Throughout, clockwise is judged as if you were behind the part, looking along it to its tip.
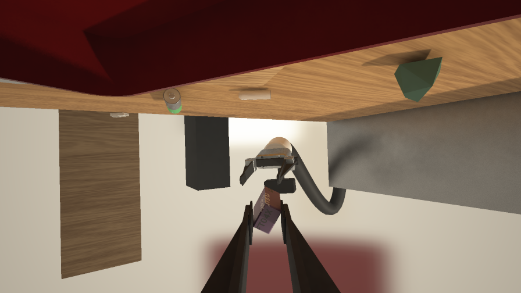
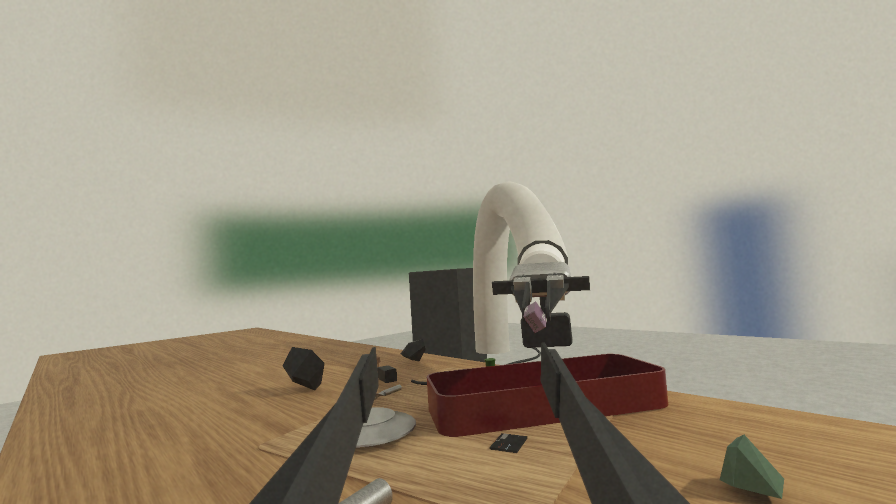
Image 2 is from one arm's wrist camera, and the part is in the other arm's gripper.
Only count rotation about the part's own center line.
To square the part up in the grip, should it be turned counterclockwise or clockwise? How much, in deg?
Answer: Counterclockwise, 29°
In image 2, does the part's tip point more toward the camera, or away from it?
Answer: Toward
